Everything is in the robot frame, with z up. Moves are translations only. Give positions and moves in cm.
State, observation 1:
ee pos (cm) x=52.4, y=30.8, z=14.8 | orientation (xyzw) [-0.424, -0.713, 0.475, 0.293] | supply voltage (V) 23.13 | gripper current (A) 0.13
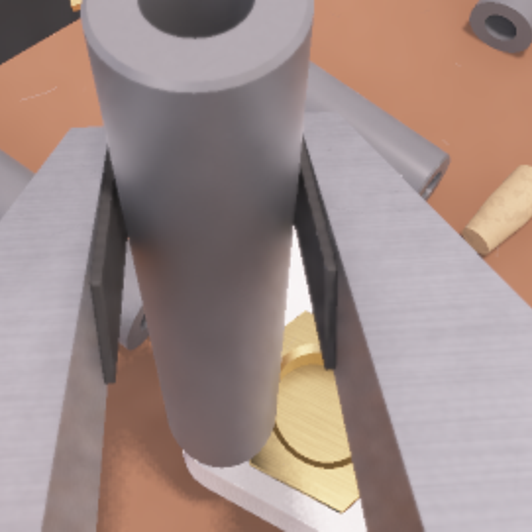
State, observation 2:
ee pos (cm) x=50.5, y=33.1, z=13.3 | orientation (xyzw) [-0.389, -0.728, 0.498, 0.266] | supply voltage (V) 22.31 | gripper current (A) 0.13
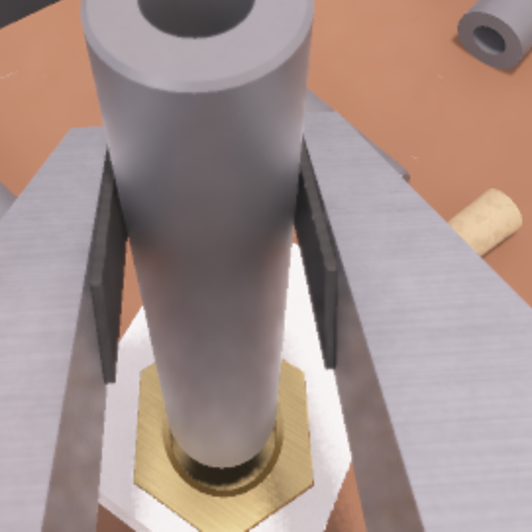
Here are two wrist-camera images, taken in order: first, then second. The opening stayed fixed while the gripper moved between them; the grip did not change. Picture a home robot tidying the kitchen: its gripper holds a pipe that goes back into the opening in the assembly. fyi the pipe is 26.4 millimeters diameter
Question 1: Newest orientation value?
[-0.389, -0.728, 0.498, 0.266]
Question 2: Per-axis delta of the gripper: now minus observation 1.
x=-1.9, y=2.3, z=-1.5
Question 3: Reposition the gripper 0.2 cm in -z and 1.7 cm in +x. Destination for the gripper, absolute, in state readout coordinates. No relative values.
x=52.2, y=33.1, z=13.1
